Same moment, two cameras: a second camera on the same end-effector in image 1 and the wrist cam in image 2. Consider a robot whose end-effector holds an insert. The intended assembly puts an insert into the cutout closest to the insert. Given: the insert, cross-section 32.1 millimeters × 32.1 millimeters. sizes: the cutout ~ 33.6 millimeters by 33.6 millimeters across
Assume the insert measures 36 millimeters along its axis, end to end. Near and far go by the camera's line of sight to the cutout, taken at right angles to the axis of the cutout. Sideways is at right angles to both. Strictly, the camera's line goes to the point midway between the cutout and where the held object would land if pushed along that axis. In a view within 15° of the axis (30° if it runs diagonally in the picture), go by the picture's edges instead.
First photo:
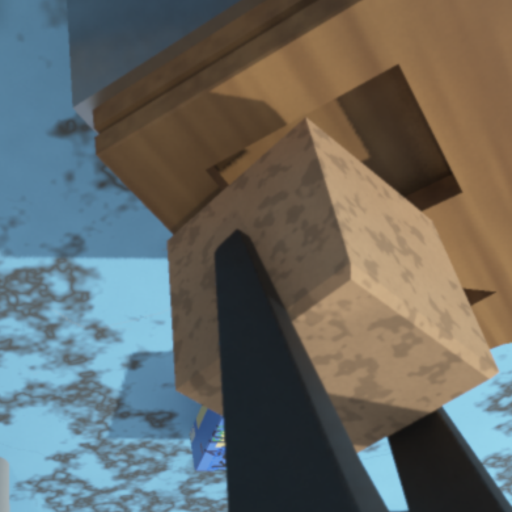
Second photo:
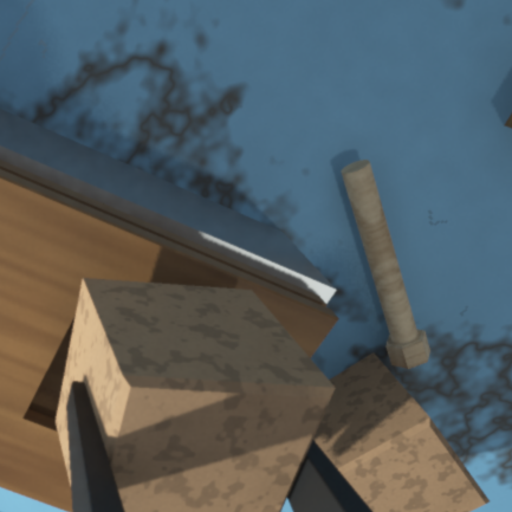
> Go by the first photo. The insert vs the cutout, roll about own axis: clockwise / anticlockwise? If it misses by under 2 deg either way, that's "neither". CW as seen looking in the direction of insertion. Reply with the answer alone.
anticlockwise
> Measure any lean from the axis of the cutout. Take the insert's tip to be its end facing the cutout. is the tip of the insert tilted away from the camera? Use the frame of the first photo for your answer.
yes
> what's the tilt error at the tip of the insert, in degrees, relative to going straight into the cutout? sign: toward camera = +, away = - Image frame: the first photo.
-8°
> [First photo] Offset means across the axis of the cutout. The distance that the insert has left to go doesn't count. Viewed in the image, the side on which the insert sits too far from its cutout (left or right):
Left
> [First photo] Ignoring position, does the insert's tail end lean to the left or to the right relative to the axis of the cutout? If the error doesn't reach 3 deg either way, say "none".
none
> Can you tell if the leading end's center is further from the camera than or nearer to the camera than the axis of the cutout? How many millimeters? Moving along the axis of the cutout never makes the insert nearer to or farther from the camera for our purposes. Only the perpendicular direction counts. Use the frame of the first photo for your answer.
further, 3 mm
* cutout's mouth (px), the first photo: (337, 181)
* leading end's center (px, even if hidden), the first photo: (296, 226)
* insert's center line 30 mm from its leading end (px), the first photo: (328, 355)
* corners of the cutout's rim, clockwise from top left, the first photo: (205, 170), (398, 63), (462, 192), (290, 272)
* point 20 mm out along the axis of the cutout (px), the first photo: (369, 268)
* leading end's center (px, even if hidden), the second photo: (147, 356)
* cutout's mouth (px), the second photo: (127, 384)
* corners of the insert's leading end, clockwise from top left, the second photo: (86, 281), (241, 292), (199, 421), (61, 413)
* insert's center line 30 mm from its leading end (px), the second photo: (191, 448)
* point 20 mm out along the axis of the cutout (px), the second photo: (138, 437)
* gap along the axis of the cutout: 4 mm
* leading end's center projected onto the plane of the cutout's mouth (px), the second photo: (144, 346)
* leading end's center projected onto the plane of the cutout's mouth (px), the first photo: (291, 209)
